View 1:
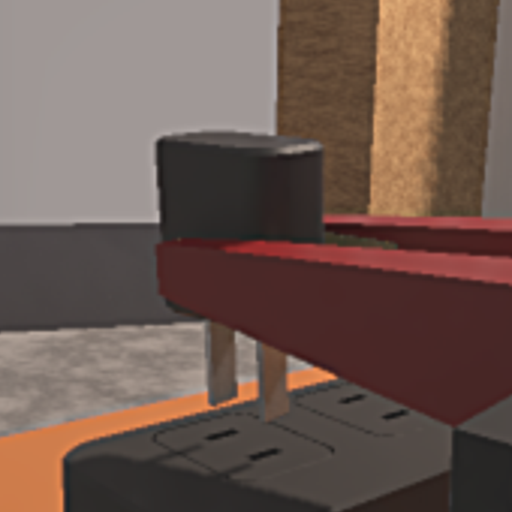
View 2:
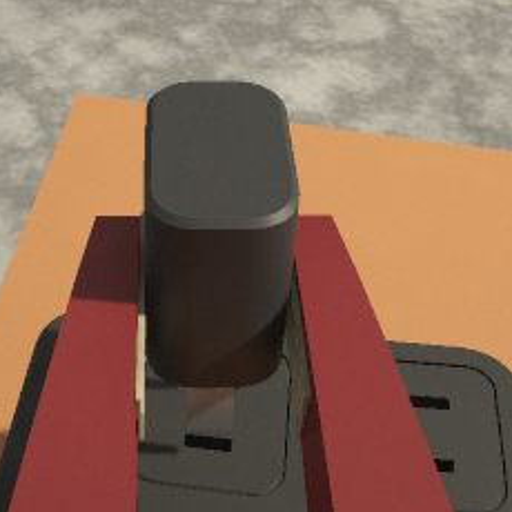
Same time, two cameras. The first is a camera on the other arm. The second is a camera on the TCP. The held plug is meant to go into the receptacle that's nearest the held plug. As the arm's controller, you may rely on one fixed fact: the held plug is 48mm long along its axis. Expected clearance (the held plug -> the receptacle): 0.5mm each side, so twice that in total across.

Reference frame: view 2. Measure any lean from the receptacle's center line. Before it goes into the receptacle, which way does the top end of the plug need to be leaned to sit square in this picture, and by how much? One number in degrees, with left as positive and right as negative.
-3°

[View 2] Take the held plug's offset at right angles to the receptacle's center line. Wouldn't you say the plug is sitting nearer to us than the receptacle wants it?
Yes

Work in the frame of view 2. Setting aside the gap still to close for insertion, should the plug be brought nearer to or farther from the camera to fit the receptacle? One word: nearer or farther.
farther

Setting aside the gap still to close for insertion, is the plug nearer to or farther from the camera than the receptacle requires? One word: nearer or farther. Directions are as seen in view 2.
nearer

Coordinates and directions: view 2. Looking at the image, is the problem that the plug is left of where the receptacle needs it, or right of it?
It's left of it.

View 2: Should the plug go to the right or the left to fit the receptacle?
It should go to the right.

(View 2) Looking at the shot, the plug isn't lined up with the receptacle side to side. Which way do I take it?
Right

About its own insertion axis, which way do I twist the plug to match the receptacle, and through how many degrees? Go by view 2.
Clockwise, through 7 degrees.
